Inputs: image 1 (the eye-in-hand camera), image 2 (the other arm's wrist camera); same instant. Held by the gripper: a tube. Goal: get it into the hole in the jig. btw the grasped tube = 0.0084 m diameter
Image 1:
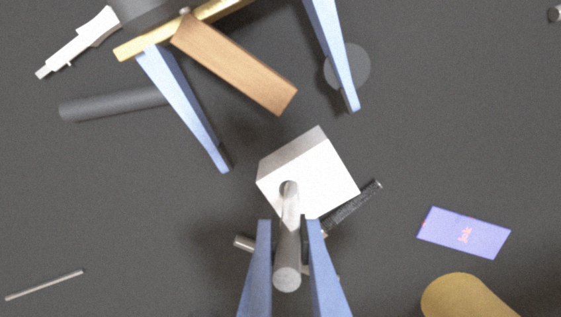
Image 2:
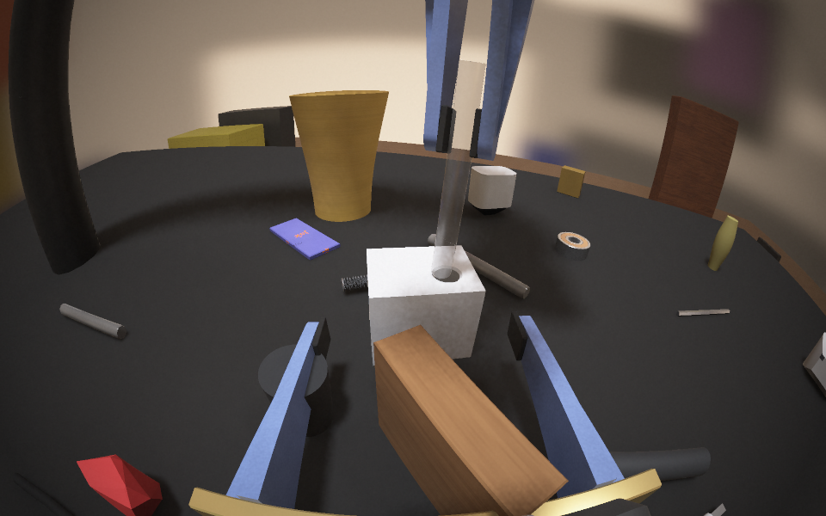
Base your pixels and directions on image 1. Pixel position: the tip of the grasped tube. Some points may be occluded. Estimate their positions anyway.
(292,187)
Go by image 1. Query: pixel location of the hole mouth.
(288,189)
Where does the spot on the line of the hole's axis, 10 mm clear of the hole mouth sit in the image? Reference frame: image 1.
(288,197)
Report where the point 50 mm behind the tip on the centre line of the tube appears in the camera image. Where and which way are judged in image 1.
(289,228)
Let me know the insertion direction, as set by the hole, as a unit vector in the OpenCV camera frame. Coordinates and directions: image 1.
[-0.01, -0.30, 0.95]
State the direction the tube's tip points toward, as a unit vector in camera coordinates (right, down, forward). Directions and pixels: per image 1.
[0.06, -0.24, 0.97]
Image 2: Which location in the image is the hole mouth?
(447,273)
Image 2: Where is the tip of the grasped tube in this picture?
(440,272)
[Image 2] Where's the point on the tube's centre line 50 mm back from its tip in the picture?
(459,157)
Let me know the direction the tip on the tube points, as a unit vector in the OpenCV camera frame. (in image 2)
[-0.08, 0.80, 0.59]
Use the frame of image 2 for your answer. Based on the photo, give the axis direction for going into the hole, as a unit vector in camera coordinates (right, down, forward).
[-0.04, 0.85, 0.52]
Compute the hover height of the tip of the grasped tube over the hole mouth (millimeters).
0.9 mm
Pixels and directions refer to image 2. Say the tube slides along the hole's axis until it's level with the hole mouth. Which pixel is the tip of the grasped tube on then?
(440,274)
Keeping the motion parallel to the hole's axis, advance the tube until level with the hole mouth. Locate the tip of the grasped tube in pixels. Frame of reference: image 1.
(292,186)
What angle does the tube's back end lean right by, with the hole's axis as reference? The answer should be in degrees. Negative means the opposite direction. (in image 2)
3
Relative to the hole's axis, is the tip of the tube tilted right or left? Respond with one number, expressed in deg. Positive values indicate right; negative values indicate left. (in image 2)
-3
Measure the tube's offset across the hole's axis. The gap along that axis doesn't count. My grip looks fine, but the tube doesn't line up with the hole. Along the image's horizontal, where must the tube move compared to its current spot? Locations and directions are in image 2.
To the right of it.
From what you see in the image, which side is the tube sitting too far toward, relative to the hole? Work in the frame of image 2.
The left
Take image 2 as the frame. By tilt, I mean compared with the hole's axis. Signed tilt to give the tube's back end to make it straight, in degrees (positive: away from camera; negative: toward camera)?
+4°
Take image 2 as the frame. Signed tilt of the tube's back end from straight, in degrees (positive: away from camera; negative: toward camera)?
-4°
